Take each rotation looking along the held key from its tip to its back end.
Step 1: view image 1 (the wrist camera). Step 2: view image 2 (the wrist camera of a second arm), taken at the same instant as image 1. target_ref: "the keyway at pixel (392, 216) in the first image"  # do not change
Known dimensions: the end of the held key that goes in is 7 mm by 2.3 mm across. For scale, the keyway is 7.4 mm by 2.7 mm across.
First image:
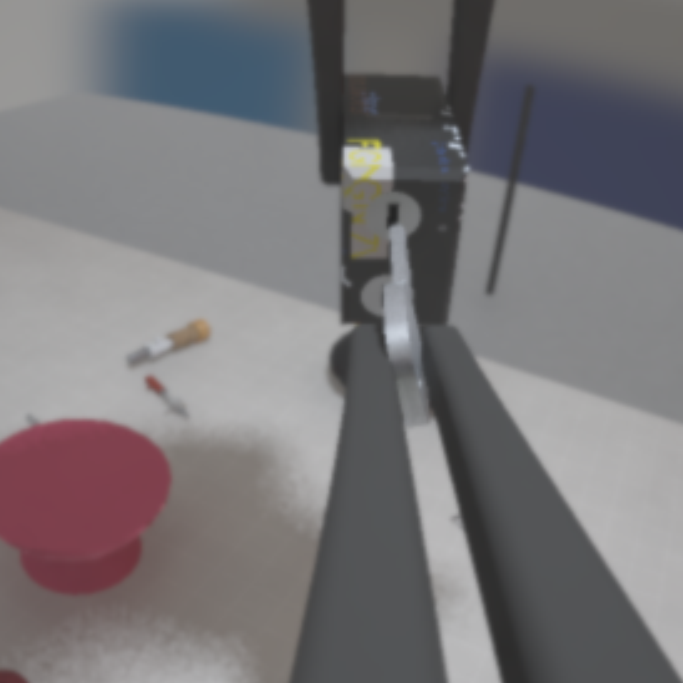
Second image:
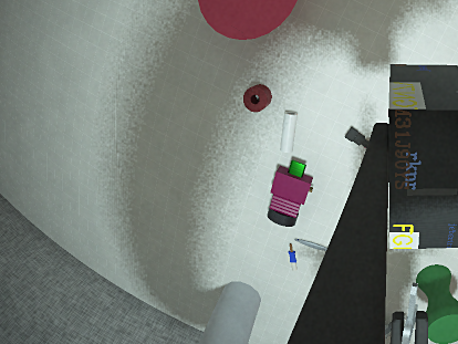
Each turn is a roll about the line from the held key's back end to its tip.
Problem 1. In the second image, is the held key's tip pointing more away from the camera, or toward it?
toward

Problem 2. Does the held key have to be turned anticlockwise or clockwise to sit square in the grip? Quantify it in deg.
15° anticlockwise

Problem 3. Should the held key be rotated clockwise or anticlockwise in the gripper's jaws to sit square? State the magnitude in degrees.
15° anticlockwise
